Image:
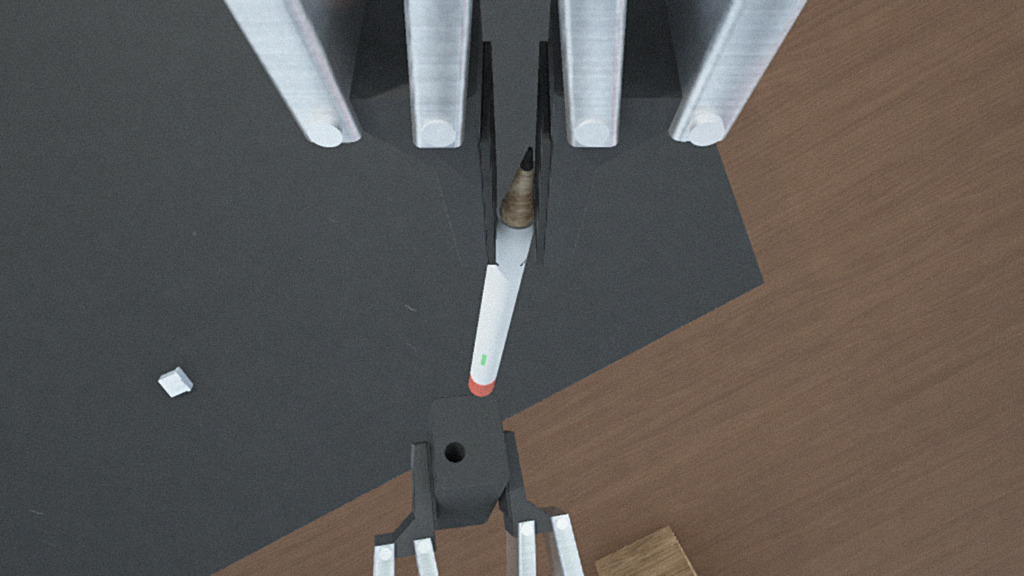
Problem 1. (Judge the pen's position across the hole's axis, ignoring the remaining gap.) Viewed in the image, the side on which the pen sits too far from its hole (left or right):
Right
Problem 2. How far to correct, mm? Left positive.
2.9 mm
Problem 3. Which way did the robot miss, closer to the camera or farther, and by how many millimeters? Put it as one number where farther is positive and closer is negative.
+1.7 mm
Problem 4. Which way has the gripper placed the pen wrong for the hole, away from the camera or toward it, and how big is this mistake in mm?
Away from the camera, 1.7 mm.
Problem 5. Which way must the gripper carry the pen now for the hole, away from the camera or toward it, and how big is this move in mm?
Toward the camera, 1.7 mm.
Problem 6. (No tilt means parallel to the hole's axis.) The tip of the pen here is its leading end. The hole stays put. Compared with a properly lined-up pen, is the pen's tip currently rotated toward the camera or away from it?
The tip is rotated 4° away from the camera.
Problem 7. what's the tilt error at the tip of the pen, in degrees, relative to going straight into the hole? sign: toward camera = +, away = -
-4°
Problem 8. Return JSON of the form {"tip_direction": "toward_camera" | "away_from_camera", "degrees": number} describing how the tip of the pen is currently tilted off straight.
{"tip_direction": "away_from_camera", "degrees": 4}
